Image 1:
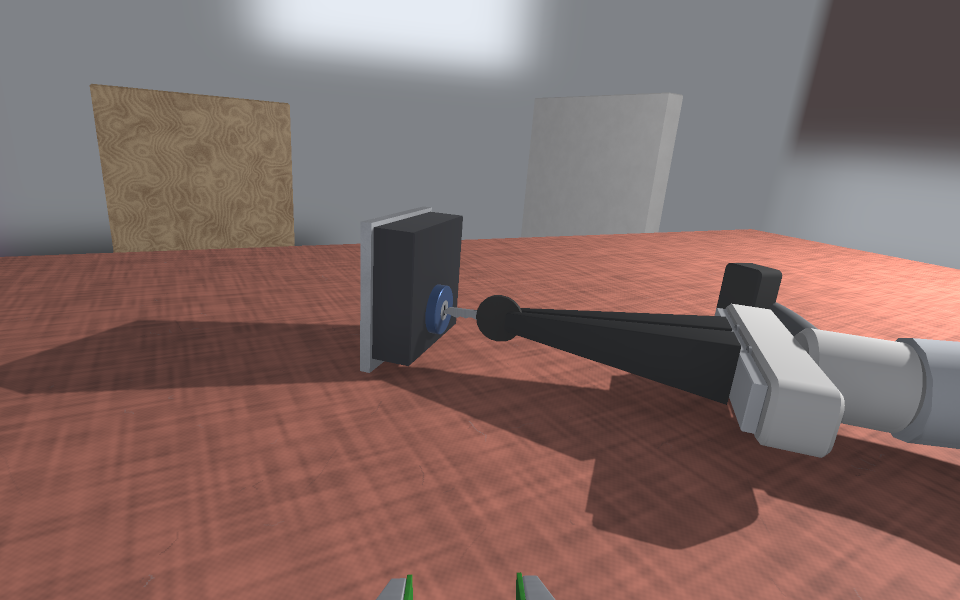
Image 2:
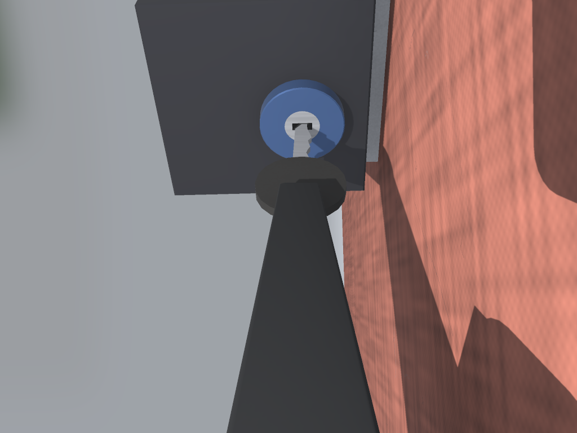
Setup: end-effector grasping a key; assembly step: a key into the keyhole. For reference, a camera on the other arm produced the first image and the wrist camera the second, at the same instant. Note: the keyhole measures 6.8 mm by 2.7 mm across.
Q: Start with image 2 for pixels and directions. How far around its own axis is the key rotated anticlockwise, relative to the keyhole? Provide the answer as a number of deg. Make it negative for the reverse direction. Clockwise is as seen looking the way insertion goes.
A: -1
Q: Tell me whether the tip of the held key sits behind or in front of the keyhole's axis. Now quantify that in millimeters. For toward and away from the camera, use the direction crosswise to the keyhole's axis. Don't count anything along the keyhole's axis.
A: 0.1 mm in front
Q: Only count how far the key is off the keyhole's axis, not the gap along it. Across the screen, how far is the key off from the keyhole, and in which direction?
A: 0.7 mm to the right
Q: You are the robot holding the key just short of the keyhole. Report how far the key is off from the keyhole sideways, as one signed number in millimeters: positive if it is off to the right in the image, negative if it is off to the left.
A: +0.7 mm
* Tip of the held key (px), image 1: [444, 311]
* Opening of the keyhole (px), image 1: [444, 310]
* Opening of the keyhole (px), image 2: [302, 126]
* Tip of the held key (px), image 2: [304, 126]
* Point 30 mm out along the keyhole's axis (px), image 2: [303, 180]
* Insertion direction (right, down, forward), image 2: [0.01, -0.66, 0.76]
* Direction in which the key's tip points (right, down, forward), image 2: [0.05, -0.66, 0.75]
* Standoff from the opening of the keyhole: 0.2 mm
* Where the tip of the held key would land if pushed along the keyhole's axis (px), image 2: [304, 126]
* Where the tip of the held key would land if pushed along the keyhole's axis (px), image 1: [444, 311]
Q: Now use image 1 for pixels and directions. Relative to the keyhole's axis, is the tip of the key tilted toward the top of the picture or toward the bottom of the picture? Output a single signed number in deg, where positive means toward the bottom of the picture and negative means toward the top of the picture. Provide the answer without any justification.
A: 3
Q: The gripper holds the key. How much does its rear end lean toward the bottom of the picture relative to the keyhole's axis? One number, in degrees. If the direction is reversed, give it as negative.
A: -3
